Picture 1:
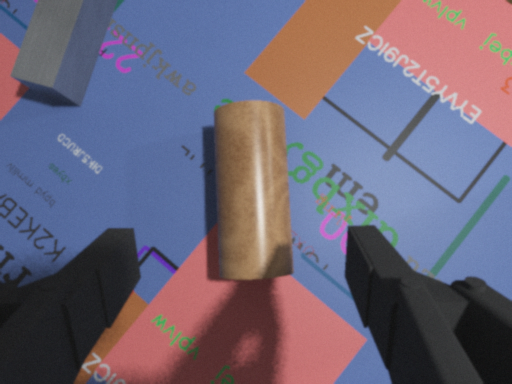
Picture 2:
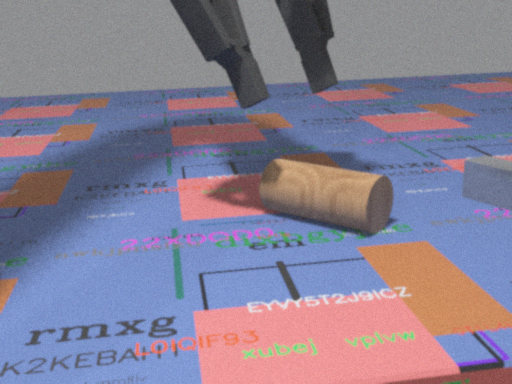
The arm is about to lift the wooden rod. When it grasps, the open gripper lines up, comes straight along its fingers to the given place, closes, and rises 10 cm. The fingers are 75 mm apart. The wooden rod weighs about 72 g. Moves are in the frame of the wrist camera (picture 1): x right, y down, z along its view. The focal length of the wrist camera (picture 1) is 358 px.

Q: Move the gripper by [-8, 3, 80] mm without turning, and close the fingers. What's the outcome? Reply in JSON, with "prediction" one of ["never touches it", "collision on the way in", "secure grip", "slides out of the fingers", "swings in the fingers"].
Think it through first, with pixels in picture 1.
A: Open fingertips: [169, 235] and [297, 234]
Their height above the table: 12 mm
Way in: clear.
The fingers overlap it by 35 mm from their tips.
Width at the pads: 41 mm
Once gripped, the pads press on it head-on.
Weight: about 72 g
Center of mass: [252, 191]
The pads can hold that.
Answer: {"prediction": "secure grip"}

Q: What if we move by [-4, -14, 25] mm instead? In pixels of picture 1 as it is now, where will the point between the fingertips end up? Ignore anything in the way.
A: [234, 210]

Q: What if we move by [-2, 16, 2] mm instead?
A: [236, 295]

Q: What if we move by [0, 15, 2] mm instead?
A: [241, 291]
